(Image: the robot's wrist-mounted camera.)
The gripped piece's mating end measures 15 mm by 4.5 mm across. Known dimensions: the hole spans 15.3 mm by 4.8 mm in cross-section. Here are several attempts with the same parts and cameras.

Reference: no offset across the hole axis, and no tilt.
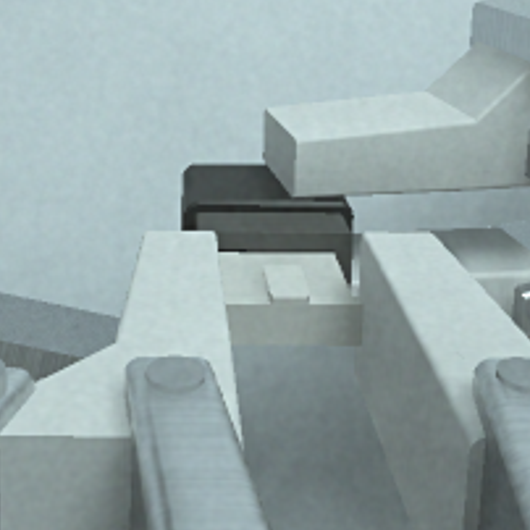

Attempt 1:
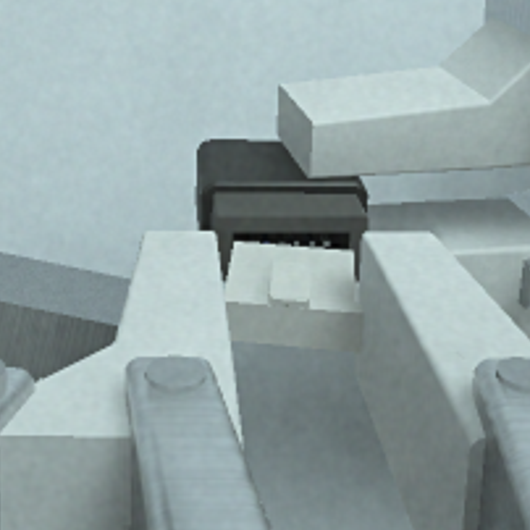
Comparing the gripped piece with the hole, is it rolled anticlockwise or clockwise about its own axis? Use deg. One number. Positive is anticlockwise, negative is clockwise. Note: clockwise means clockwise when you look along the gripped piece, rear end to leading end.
0
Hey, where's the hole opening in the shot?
(290, 249)

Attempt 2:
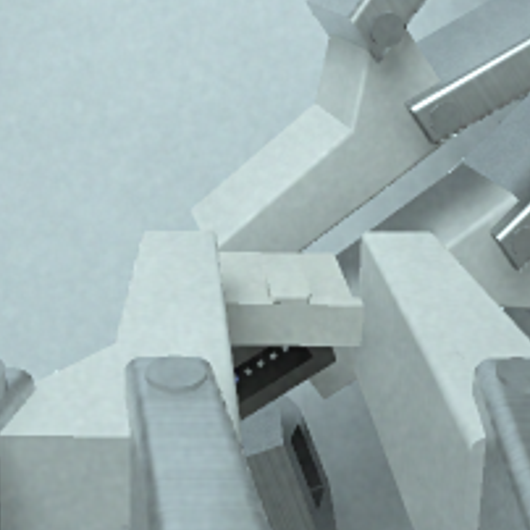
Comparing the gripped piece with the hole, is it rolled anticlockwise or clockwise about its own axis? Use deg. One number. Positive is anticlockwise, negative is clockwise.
-36
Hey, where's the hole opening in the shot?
(255, 374)

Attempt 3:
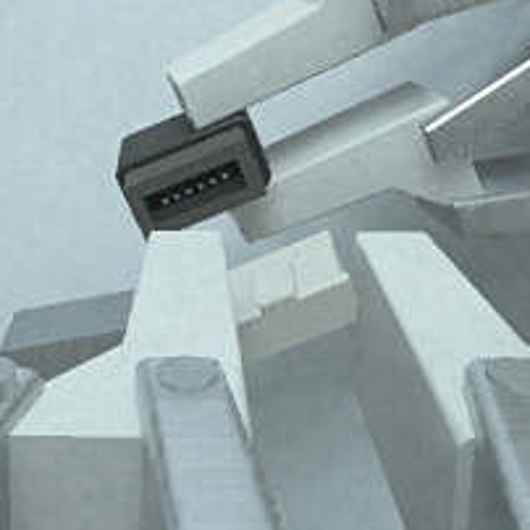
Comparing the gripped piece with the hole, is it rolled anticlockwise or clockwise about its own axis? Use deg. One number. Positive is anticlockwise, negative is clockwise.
2
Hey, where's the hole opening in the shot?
(195, 192)

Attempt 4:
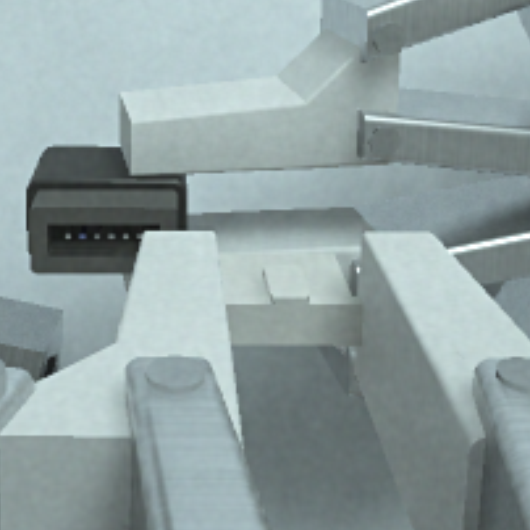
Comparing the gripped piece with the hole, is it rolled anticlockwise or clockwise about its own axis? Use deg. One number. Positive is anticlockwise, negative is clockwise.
0
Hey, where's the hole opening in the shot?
(103, 241)

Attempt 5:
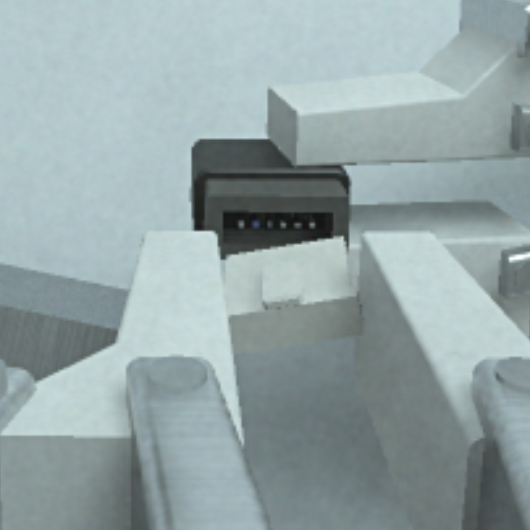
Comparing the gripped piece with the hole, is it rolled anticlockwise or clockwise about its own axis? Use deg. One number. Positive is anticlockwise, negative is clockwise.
14
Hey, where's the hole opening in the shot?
(277, 228)

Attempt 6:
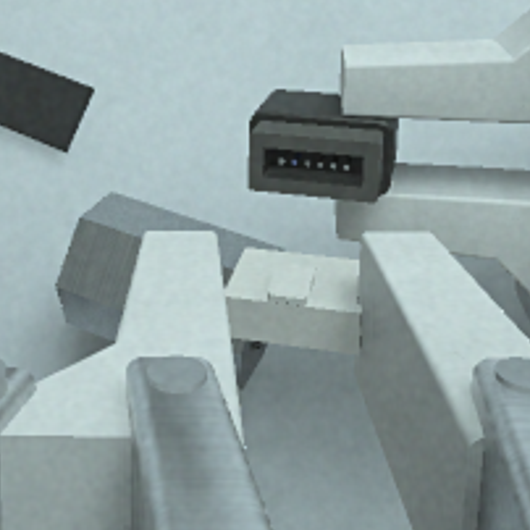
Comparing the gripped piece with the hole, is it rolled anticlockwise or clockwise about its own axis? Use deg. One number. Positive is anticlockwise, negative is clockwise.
0
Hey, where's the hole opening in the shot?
(312, 167)

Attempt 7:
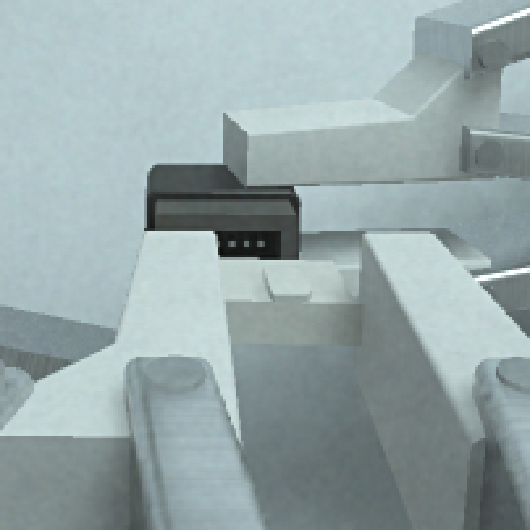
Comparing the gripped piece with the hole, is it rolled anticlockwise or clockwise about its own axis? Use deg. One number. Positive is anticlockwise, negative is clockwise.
-1
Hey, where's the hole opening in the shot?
(226, 247)
